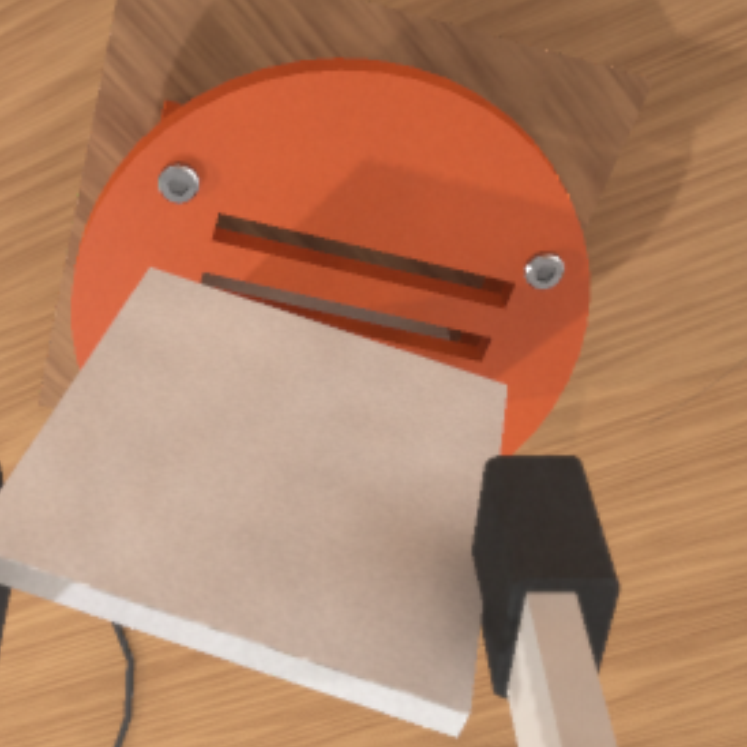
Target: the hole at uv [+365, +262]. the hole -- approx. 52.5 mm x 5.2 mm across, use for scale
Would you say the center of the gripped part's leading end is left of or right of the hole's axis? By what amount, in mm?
Left, 7.7 mm

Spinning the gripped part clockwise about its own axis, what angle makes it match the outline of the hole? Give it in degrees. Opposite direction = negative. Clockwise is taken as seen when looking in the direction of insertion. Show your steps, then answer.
Across its leading end, its midline runs from (147, 277) to (503, 395)
Matched to the hole, that would run from (148, 274) to (502, 397)
So it's rolled about 1° counterclockwise
Final answer: 1

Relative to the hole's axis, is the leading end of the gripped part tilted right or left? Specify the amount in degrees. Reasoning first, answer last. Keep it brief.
Leading end at (324, 336)
50 mm back along its center line: (248, 542)
If it were straight, that would be at (353, 578)
The difference has a component of 96.8 px left
At about 9.38 px/mm, that's 96.8 / 9.38 = 10.3 mm
Its rear end leans asin(10.3 / 50) = 12° that way, so its leading end points right
Final answer: Right, 12°

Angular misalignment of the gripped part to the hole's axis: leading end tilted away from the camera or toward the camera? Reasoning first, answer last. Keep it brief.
Leading end at (324, 336)
50 mm back along its center line: (248, 542)
If it were straight, that would be at (353, 578)
The difference has a component of 42.8 px toward the camera
At about 7.17 px/mm, that's 42.8 / 7.17 = 6.0 mm
Its rear end leans asin(6.0 / 50) = 7° that way, so its leading end points away from the camera
Final answer: Away

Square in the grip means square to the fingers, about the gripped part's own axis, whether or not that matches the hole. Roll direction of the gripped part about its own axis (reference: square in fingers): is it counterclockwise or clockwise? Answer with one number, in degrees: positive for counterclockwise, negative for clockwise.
-14

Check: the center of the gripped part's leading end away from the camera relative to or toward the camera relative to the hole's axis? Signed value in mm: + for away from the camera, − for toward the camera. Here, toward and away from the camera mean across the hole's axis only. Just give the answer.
-15.3
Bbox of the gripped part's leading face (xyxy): [145, 266, 507, 405]

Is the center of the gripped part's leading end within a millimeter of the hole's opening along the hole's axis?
No
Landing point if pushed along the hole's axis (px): (307, 186)
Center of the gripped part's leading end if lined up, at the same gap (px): (393, 419)
